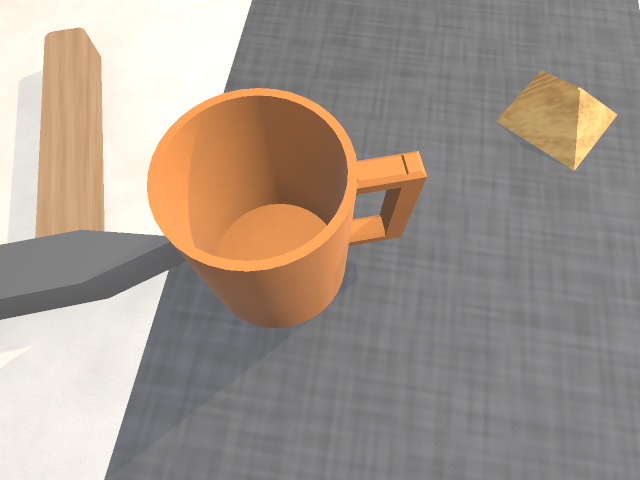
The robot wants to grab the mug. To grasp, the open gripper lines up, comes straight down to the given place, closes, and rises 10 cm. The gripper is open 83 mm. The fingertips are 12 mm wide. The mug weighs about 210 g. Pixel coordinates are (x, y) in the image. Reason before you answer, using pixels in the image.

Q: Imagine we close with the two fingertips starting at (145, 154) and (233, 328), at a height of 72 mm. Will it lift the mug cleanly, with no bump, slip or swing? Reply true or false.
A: Way in: clear.
The fingers overlap it by 21 mm from their tips.
They meet a corner or a slope.
That's too steep for friction to hold.
Answer: false
